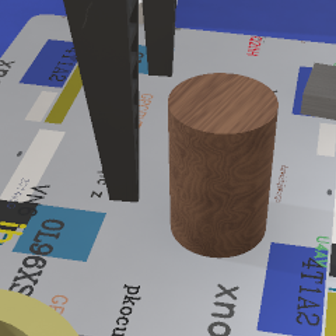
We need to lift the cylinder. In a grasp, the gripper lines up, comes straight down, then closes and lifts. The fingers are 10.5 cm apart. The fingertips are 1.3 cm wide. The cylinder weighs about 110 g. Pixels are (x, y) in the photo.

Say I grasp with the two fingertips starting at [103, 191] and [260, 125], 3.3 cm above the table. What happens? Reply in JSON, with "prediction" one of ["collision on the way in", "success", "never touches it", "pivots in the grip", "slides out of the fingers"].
{"prediction": "slides out of the fingers"}
